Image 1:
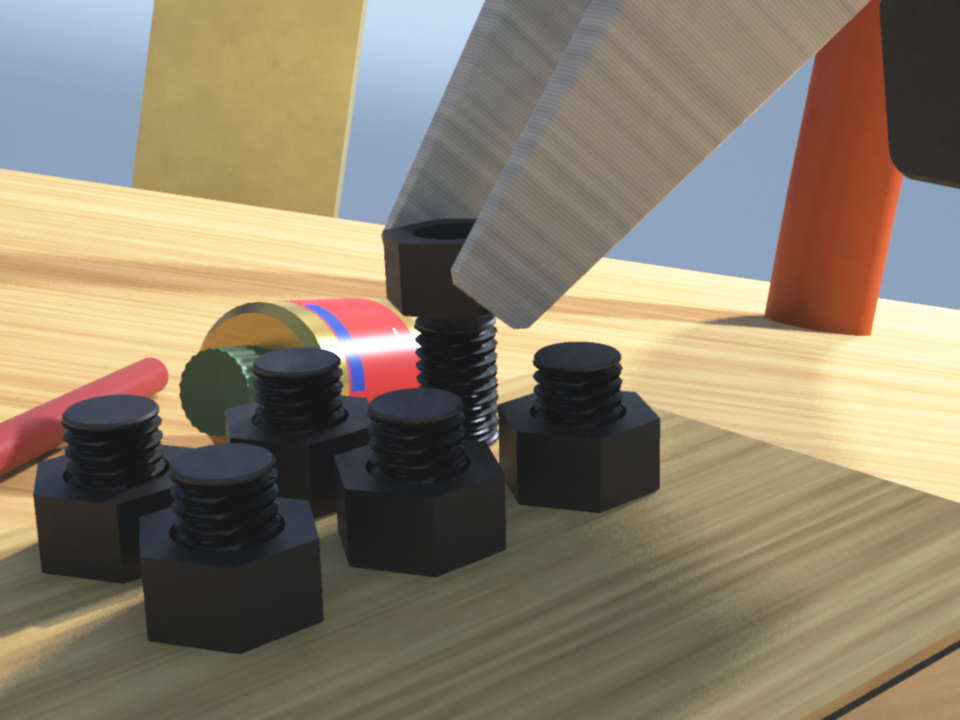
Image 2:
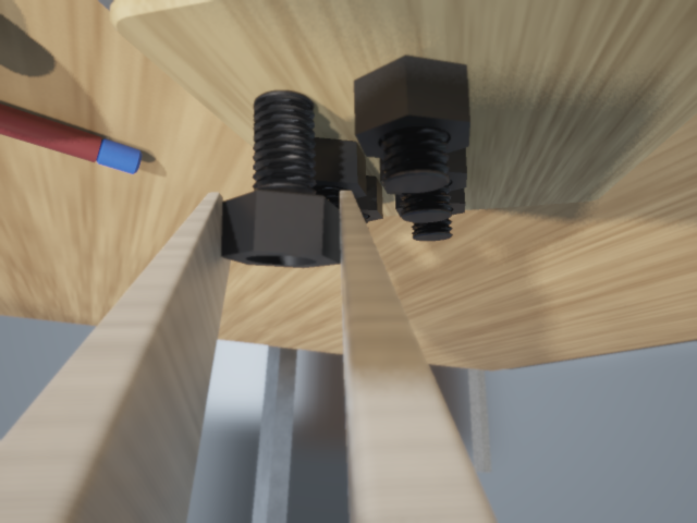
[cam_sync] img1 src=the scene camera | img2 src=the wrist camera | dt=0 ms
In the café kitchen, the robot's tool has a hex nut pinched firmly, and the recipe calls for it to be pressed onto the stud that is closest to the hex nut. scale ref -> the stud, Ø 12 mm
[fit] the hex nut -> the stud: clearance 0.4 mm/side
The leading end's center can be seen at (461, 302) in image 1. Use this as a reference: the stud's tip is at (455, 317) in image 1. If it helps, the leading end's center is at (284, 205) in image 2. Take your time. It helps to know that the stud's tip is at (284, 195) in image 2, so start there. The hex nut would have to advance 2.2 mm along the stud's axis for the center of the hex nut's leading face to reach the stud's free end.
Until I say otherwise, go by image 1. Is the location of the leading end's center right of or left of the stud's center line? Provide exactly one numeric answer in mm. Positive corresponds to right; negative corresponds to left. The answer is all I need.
1

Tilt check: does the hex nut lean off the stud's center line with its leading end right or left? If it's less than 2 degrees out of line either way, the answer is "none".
none

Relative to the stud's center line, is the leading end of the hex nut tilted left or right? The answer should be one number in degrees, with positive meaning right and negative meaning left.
1

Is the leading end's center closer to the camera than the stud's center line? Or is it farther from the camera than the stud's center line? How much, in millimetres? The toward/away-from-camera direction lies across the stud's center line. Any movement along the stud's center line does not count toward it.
0 mm

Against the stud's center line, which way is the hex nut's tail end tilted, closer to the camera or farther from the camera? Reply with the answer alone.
Farther

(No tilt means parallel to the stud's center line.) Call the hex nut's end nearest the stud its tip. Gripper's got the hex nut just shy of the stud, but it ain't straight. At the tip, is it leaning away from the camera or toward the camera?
Toward

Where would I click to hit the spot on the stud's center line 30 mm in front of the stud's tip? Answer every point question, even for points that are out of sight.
(449, 105)

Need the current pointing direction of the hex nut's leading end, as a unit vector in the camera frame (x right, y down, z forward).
[0.04, 0.97, 0.26]

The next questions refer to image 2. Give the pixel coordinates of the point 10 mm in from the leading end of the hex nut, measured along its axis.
(281, 259)

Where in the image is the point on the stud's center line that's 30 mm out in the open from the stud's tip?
(285, 359)

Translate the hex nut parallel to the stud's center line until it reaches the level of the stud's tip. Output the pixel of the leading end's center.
(284, 194)

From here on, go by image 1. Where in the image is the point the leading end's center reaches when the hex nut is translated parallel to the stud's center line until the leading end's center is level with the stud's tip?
(461, 316)

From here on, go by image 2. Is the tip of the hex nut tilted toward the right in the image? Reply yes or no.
yes

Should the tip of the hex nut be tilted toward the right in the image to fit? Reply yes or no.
no

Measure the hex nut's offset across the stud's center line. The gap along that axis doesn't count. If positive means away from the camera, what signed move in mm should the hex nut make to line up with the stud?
+1 mm

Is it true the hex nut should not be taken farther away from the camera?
No
